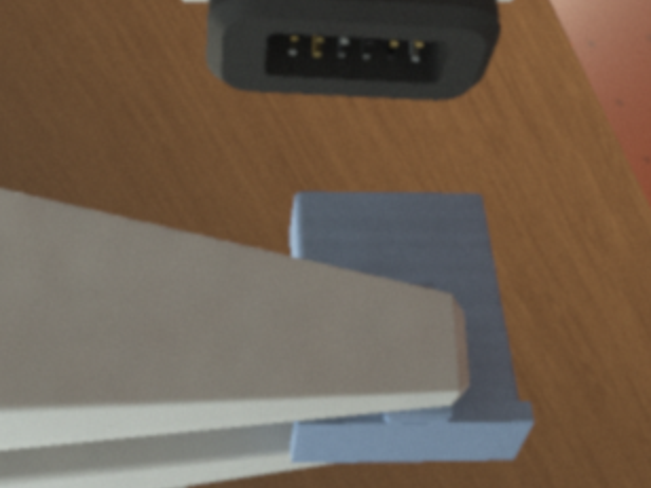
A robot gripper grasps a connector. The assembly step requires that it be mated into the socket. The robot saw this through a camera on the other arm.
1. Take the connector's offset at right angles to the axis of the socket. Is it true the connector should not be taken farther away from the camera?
Yes
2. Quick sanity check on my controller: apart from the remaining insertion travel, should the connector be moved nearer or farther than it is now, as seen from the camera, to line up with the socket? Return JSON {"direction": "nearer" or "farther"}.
{"direction": "nearer"}
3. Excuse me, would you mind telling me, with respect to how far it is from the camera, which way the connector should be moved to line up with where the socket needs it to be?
Nearer the camera
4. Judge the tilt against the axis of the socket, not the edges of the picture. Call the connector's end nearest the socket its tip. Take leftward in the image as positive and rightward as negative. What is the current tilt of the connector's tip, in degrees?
3.3°
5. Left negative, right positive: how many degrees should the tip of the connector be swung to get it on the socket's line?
3.3°
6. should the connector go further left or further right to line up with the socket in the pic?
further left
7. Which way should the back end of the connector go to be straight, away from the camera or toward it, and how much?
Away from the camera, 7.4 degrees.
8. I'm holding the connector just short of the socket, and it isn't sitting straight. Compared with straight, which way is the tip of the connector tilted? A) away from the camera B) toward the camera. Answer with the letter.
A
